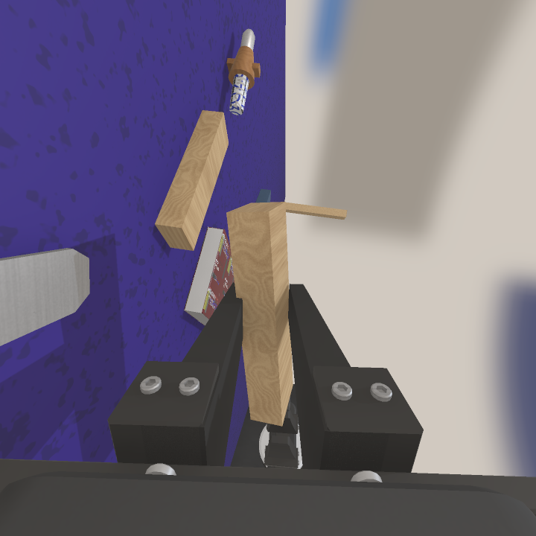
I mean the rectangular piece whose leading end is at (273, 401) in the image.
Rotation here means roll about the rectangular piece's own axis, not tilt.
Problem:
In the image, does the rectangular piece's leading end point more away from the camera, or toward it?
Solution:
away
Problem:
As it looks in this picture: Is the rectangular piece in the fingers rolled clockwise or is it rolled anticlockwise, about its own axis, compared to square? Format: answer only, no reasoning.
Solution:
clockwise
